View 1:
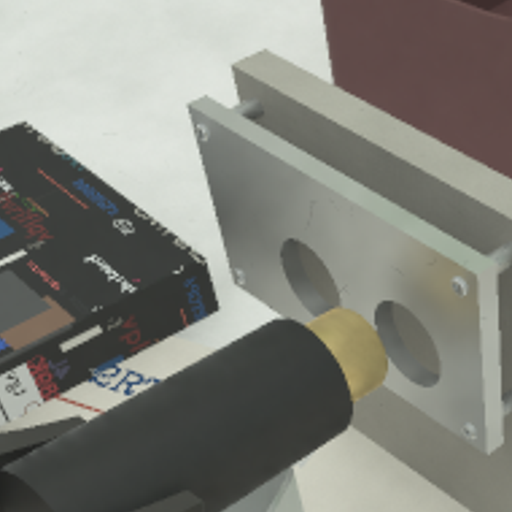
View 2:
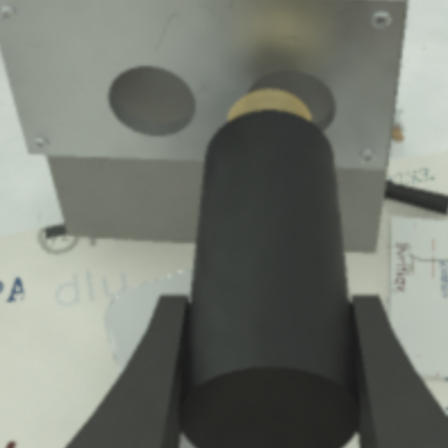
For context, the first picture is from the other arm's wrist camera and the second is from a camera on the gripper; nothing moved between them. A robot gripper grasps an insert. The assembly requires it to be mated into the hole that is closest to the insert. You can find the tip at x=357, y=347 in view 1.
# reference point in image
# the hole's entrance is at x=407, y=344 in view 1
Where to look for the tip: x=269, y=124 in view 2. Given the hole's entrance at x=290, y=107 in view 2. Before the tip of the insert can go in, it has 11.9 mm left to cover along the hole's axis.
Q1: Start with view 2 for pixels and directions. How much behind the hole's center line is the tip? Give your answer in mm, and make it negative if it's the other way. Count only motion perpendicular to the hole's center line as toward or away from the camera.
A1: -3
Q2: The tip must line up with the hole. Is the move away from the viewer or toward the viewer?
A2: Away
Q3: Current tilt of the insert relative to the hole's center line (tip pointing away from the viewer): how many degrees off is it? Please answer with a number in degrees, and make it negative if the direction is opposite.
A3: 7
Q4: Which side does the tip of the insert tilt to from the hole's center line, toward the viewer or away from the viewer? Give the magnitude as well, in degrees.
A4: 7° away
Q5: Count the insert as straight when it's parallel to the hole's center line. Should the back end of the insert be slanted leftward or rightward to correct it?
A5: It should be slanted leftward.
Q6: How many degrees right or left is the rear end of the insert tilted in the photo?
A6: 4° right.
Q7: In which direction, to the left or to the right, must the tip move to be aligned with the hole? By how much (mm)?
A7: 5 mm right
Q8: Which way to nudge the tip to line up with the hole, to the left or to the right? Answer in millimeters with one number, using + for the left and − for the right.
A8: -5
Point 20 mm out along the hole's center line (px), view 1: x=347, y=383
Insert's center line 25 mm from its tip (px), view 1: x=282, y=392
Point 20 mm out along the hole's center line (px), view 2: x=285, y=157
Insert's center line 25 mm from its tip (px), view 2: x=269, y=184
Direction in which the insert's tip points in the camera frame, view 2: [0.02, -0.65, 0.76]
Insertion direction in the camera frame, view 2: [0.09, -0.73, 0.68]
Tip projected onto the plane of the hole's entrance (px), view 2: x=272, y=95
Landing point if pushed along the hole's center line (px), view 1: x=393, y=324
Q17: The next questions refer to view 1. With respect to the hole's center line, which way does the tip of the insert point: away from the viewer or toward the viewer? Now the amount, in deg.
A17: 8° away
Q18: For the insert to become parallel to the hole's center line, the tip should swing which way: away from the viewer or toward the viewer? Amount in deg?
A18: 8° toward
